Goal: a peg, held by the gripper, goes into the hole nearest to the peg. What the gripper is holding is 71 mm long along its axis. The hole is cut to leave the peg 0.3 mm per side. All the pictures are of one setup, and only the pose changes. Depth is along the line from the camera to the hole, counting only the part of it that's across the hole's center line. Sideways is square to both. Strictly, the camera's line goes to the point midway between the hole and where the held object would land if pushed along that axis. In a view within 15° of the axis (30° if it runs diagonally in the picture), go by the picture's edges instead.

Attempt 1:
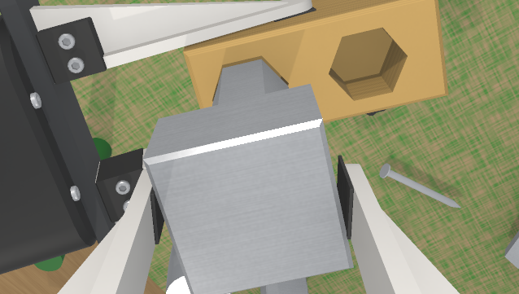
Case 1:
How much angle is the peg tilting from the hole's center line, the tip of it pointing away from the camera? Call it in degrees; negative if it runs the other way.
1
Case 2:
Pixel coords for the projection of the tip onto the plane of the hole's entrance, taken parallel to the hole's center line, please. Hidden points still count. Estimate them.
[250, 92]
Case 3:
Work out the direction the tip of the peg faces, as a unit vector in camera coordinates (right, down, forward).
[-0.02, -0.36, 0.93]
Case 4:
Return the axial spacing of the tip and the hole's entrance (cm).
0.2

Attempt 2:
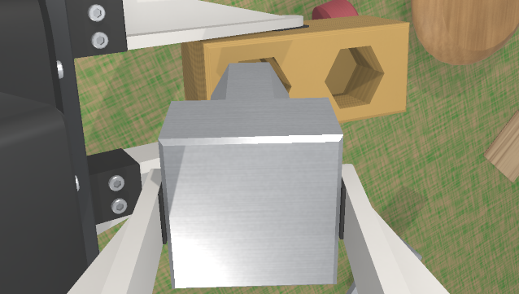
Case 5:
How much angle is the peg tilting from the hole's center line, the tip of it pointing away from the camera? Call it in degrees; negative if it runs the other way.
14
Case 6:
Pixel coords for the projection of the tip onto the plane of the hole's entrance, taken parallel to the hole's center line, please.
[240, 89]
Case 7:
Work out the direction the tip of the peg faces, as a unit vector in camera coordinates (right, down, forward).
[-0.02, -0.36, 0.93]
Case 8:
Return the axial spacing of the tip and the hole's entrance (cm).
0.9
